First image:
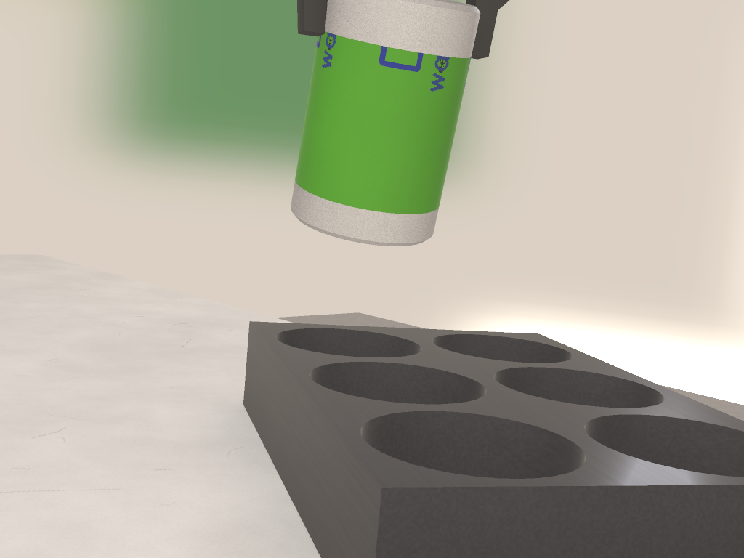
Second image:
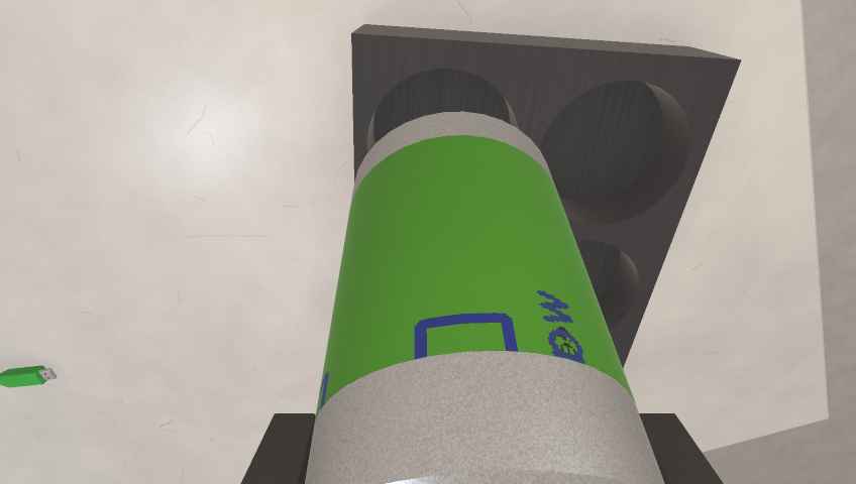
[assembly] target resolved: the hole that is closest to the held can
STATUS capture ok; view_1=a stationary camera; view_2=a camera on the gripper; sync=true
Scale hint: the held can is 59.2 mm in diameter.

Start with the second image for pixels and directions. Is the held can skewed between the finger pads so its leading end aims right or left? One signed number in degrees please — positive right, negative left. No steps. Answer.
-1

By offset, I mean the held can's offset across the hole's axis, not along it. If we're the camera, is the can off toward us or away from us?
toward us

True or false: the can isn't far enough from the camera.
True

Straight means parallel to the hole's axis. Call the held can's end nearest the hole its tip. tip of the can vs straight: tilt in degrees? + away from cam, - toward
-14°

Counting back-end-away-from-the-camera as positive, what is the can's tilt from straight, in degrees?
14 degrees

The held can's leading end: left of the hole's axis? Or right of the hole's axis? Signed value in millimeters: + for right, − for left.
1

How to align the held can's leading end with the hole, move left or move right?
left
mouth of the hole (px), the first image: (349, 341)
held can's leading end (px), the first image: (361, 223)
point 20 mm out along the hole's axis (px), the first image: (353, 294)
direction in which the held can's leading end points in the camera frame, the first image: [-0.18, 0.93, 0.32]
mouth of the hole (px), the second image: (443, 148)
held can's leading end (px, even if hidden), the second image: (451, 197)
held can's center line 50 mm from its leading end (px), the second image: (464, 333)
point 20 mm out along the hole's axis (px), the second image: (444, 166)
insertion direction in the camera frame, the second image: [0.00, -0.50, 0.87]
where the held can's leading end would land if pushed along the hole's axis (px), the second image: (446, 146)
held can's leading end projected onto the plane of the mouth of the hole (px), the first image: (351, 341)

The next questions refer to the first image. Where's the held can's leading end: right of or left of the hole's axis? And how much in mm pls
right, 1 mm
